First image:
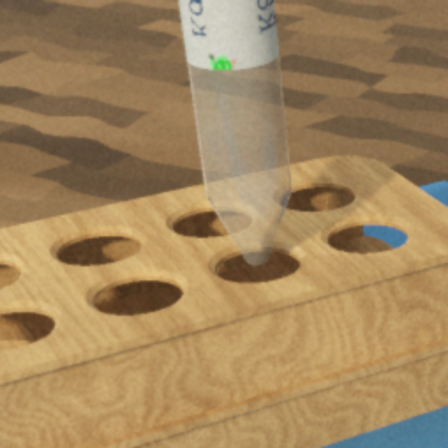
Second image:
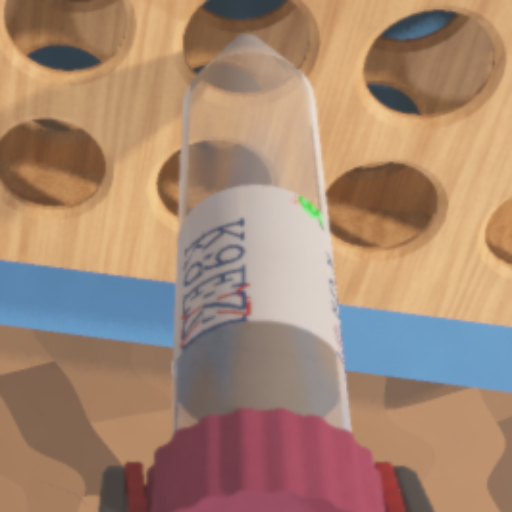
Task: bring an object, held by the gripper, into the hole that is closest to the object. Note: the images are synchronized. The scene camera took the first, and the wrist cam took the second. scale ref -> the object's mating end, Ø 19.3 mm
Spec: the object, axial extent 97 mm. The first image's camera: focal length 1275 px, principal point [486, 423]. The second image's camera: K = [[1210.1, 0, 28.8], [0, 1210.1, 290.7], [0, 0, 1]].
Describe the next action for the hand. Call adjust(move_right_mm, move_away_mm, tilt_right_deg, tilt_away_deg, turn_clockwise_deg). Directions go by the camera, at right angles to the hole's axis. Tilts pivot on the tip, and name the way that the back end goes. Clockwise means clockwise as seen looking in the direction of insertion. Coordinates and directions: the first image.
adjust(0.0, 0.0, 0, 0, 0)
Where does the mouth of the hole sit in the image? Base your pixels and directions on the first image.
[257, 261]
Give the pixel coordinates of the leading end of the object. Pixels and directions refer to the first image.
[257, 260]
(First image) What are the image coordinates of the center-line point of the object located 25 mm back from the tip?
[245, 158]
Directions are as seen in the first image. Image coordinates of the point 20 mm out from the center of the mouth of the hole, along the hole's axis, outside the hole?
[247, 180]
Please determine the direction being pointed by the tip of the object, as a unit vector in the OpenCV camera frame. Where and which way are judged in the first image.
[0.01, 0.84, 0.55]
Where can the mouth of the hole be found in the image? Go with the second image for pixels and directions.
[245, 47]
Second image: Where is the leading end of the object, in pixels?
[245, 47]
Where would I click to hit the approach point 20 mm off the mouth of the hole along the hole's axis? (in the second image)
[248, 119]
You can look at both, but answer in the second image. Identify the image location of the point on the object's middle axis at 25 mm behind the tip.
[249, 140]
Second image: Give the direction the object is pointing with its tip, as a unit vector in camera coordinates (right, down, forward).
[0.11, -0.67, 0.73]
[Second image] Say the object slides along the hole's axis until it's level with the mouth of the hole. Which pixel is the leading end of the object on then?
[245, 47]
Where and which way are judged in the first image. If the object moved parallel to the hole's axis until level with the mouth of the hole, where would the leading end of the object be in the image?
[257, 261]
